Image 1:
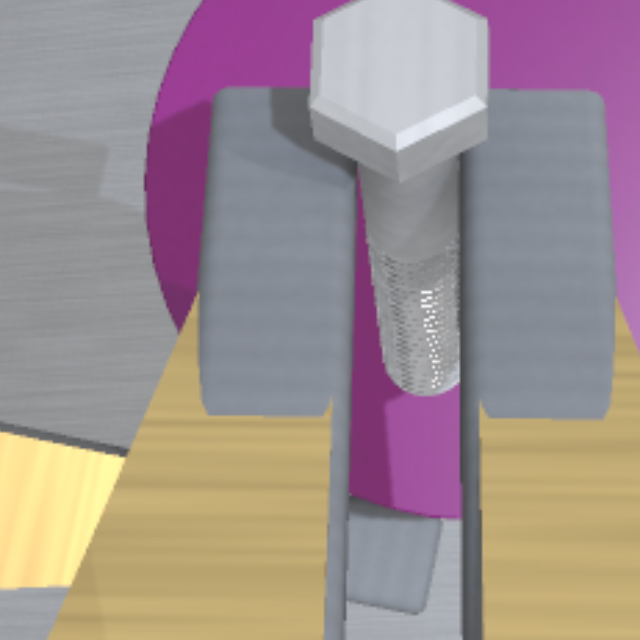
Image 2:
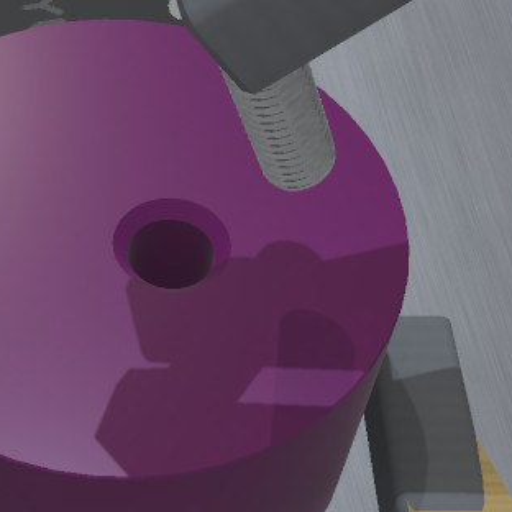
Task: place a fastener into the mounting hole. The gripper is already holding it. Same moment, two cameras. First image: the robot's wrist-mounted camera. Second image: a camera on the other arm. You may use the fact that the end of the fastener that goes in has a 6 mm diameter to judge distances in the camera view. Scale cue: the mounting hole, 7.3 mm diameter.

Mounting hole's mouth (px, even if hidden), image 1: [439, 236]
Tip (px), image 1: [427, 358]
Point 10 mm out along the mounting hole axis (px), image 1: [441, 221]
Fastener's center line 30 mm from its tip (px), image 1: [406, 141]
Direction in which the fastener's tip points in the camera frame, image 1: [0.05, 0.42, 0.91]
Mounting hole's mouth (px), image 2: [171, 244]
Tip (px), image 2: [299, 160]
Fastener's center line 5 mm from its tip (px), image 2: [286, 123]
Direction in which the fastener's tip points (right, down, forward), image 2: [0.32, 0.37, 0.87]
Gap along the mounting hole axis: 10 mm
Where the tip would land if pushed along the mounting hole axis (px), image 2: [282, 237]
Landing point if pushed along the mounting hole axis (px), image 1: [425, 364]
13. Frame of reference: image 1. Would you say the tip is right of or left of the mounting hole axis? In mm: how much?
Left, 1 mm
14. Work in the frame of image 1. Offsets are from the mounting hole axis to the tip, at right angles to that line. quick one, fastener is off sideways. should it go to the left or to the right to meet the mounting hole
to the right
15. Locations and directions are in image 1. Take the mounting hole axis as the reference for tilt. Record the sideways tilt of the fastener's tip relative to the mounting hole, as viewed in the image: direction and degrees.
Right, 2.7°
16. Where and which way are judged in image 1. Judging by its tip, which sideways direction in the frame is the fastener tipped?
Right
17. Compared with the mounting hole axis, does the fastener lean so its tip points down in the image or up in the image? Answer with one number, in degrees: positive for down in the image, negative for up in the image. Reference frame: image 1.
+21.2
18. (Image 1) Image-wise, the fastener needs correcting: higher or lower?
Higher
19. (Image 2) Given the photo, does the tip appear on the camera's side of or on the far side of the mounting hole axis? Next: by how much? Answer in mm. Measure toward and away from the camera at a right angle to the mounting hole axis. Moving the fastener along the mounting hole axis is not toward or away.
Far side, 2 mm
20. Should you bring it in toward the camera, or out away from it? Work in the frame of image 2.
In toward the camera
